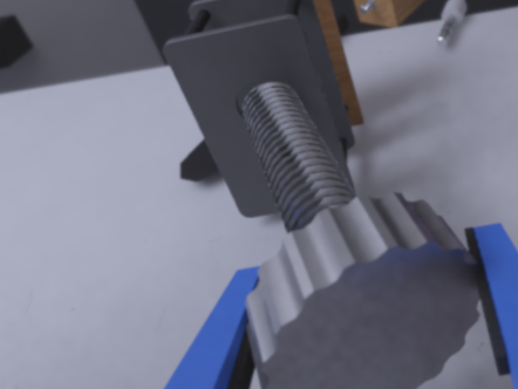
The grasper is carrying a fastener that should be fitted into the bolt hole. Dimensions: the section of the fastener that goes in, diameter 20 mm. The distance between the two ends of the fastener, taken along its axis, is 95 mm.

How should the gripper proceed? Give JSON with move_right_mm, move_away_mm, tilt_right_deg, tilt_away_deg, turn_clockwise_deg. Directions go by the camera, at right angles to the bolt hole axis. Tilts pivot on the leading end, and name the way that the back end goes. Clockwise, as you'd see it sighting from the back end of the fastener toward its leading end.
{"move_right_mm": -1.8, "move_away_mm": 2.7, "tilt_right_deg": -20, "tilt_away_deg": 10, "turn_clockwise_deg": 0}

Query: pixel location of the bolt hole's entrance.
[264, 104]

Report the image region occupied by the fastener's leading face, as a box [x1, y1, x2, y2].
[243, 82, 295, 127]

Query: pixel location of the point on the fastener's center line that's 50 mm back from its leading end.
[313, 195]

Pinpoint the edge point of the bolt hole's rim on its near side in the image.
[270, 81]

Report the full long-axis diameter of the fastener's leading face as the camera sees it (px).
53 px

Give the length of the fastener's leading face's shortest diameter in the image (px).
43 px

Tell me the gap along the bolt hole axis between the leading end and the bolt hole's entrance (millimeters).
4 mm

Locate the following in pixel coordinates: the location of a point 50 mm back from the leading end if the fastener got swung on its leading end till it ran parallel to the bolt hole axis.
[243, 215]

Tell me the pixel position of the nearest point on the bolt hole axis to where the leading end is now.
[263, 110]

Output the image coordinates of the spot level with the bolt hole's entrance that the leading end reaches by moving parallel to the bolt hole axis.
[271, 99]
